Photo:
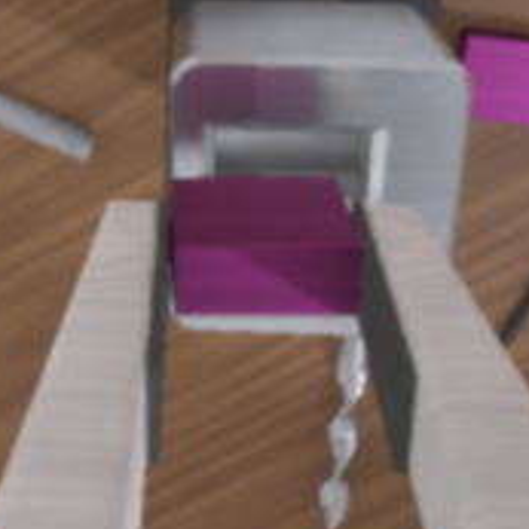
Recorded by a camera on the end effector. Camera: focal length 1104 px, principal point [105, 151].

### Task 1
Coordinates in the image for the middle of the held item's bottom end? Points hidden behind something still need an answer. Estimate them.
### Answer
[250, 208]
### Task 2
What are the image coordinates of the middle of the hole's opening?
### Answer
[292, 169]
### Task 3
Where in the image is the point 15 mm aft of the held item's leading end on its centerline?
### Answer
[262, 259]
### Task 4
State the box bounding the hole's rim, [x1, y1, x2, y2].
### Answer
[213, 134, 375, 204]
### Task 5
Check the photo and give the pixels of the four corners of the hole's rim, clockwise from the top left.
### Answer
[215, 134], [375, 138], [368, 204], [213, 200]
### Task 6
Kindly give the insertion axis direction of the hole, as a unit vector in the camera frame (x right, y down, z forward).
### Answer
[0.08, -0.38, 0.92]
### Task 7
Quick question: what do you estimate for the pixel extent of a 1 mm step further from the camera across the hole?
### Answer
6.1
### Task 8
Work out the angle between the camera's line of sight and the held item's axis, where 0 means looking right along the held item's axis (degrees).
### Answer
26
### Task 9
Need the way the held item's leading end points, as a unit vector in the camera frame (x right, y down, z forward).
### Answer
[0.02, -0.38, 0.92]
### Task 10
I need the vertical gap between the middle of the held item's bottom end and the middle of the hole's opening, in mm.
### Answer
16
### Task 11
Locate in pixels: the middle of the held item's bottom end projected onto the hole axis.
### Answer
[301, 215]
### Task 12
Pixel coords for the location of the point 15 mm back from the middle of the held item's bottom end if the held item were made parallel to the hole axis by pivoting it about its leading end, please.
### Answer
[255, 259]
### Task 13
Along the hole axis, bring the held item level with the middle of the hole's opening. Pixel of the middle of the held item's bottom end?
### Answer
[246, 162]
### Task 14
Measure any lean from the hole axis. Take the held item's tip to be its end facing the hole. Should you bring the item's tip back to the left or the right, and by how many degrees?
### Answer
The right, 3°
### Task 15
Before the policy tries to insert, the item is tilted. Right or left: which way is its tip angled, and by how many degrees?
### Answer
Left, 3 degrees
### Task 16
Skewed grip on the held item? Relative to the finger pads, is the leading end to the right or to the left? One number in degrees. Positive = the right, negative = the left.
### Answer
-4
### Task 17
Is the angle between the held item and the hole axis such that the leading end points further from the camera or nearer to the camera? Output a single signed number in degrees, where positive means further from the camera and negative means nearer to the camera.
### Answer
-1
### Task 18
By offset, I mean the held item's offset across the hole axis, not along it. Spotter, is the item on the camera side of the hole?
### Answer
Yes
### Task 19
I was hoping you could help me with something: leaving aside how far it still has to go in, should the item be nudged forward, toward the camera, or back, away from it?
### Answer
back
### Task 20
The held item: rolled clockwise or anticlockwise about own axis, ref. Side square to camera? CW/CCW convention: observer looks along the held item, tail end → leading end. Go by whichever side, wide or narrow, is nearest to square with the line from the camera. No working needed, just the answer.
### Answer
Clockwise
